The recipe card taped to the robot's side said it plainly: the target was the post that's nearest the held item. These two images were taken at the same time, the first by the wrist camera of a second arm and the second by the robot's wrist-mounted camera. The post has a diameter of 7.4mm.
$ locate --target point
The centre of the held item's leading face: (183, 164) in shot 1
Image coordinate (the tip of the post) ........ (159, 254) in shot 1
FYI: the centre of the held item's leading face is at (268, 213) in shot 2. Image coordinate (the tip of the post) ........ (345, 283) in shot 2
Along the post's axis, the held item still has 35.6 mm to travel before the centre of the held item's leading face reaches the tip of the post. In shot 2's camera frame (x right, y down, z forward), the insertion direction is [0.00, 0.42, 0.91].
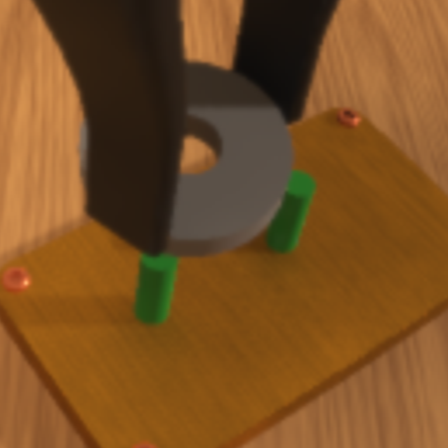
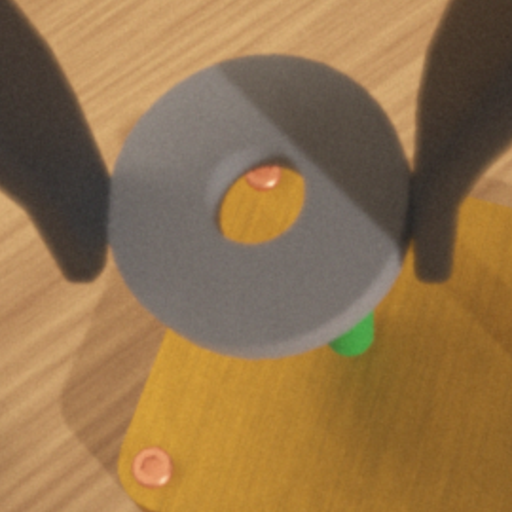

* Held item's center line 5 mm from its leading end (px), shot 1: (186, 146)
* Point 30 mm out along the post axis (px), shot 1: (175, 144)
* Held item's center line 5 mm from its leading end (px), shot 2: (256, 197)
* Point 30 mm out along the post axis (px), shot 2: (338, 183)
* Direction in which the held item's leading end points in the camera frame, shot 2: [0.16, 0.31, 0.94]
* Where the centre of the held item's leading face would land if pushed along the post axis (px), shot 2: (290, 327)
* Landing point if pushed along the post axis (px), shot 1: (162, 296)
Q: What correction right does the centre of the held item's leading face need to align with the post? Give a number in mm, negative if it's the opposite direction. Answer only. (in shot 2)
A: 8
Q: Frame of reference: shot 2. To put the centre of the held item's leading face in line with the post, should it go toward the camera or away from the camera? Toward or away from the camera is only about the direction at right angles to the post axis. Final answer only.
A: Away
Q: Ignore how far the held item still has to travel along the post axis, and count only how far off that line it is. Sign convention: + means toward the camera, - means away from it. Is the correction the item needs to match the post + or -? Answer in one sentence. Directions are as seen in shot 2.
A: The correction is -.
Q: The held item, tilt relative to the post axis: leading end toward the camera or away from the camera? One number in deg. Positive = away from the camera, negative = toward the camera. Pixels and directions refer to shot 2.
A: 5
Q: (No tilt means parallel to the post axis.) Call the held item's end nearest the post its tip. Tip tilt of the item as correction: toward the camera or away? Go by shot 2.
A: As correction, the tip should be tilted 5° toward the camera.
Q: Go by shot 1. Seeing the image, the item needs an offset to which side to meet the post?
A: The left
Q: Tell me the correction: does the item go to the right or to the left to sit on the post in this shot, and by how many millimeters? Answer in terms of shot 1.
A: To the left, 2 millimeters
